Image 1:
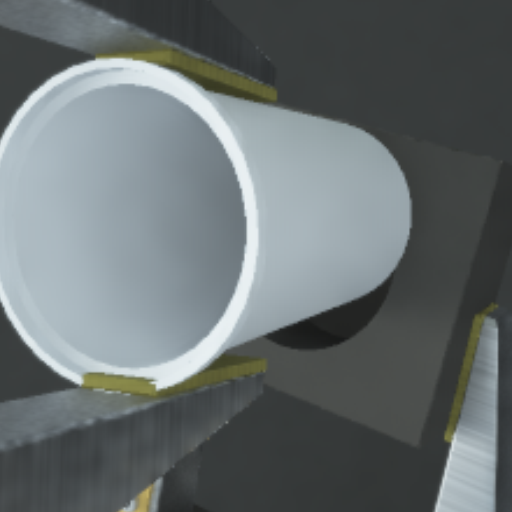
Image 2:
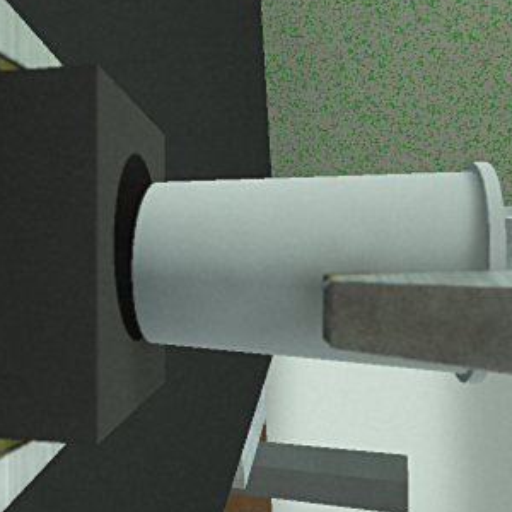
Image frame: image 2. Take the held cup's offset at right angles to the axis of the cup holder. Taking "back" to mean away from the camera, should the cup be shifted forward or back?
forward

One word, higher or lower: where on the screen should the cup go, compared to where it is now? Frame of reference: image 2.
higher

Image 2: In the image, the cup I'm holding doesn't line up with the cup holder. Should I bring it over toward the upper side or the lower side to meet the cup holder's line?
upper

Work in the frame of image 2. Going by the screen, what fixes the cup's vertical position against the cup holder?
Bring it higher

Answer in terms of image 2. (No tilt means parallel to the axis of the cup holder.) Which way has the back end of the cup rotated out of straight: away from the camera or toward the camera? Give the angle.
Toward the camera, 4°

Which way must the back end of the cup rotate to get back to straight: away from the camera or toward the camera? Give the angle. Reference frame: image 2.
Away from the camera, 4°

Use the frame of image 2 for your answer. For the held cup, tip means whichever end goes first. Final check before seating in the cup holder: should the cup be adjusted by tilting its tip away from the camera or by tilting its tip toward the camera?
It should be adjusted by tilting its tip 4° toward the camera.

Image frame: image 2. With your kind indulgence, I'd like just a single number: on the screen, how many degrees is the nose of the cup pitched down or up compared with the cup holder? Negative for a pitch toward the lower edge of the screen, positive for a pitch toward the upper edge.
+2°
